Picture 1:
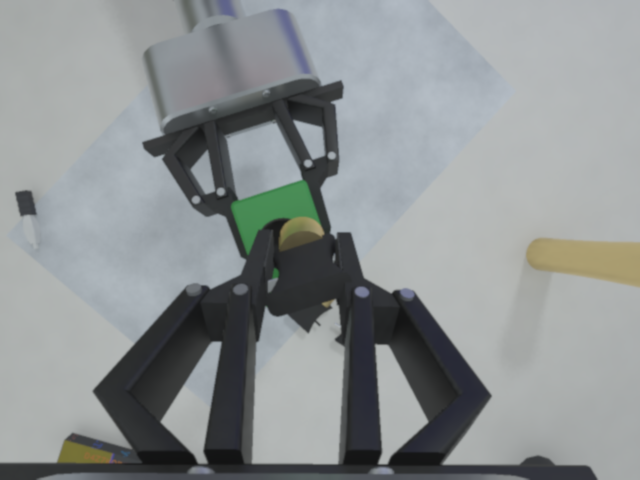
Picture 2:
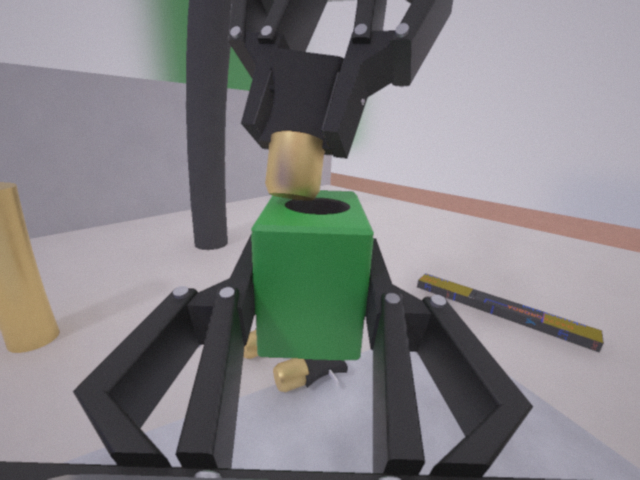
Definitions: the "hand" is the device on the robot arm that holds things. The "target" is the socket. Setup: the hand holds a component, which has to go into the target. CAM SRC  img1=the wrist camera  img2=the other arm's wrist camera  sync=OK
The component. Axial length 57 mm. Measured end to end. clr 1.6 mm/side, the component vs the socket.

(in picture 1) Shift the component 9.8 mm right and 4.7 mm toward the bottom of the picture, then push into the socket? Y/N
No. That move goes the wrong way. Tilt the component's tail end 2° left and 21° toward the top of the picture, pivoting on its tip. Move the component 9.8 mm left and 4.7 mm toward the bottom of the picture. Then slide it straight in.
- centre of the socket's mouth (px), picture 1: [283, 243]
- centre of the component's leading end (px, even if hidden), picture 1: [301, 235]
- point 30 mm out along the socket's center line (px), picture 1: [279, 247]
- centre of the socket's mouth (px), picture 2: [317, 205]
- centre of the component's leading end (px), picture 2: [291, 196]
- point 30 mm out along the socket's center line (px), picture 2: [320, 130]
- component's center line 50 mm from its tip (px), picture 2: [305, 76]
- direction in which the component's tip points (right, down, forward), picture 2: [-0.11, 0.99, 0.01]
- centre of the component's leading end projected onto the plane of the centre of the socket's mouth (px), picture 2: [291, 205]
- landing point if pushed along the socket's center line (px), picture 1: [301, 234]
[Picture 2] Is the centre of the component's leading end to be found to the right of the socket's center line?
no
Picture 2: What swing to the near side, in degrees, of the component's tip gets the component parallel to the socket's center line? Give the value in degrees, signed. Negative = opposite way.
-21
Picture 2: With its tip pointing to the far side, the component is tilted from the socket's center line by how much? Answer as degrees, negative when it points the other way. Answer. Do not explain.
-21
